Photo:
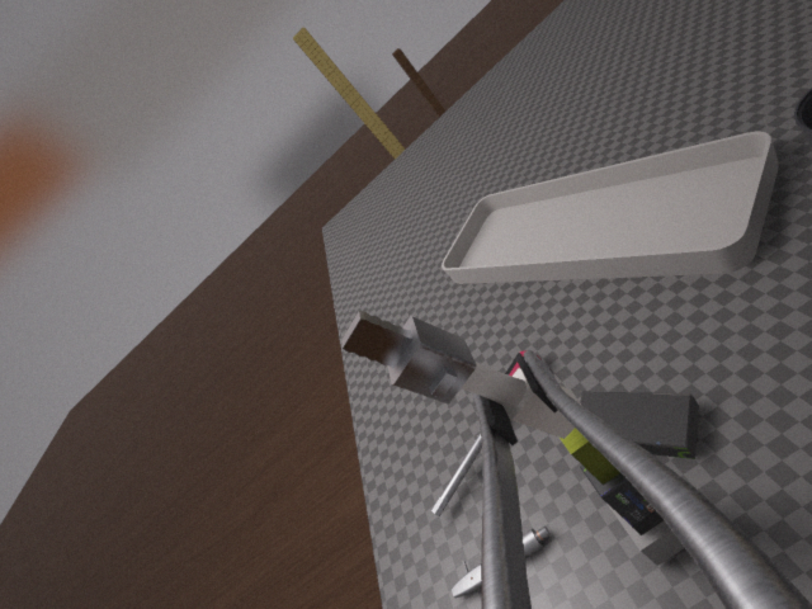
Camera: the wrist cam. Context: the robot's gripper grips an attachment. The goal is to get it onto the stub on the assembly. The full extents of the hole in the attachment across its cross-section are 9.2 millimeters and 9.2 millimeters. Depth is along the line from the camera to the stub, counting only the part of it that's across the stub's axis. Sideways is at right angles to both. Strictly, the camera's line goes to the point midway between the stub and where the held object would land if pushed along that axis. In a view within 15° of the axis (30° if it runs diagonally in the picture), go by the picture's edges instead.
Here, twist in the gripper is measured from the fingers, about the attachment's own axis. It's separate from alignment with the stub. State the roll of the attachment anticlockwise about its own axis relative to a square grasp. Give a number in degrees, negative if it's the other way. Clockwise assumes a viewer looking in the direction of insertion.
-1
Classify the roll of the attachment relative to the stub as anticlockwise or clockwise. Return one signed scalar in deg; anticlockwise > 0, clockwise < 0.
-3
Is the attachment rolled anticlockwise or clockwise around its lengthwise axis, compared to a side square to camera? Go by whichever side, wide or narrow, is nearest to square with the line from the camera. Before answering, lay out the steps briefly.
Across its bottom, its midline runs from (556, 426) to (579, 400)
Square to the camera, that would run from (561, 431) to (573, 396)
So it's rolled about 29° clockwise
Answer: Clockwise
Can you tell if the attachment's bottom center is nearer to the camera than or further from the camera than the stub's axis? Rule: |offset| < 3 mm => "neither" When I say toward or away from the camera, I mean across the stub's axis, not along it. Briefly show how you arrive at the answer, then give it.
Bottom at (567, 413), stub at (574, 438)
Gap along the axis ≈ 10.6 mm
Pushed straight on, it lands at (580, 427)
Its miss has a component of 3.7 px further from the camera
Scale that way ≈ 2.42 px/mm
Offset = 3.7 / 2.42 = 1.5 mm
Answer: neither
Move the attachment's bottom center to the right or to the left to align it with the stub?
Left
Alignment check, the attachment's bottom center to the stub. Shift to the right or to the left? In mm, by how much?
4.4 mm left
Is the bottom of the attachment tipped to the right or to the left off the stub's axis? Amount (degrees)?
19° right
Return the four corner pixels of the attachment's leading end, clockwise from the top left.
(570, 388), (588, 413), (564, 440), (548, 413)
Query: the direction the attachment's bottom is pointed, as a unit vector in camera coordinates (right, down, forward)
[0.85, 0.37, 0.38]
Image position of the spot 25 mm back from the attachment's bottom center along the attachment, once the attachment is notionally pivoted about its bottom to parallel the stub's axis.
(533, 378)
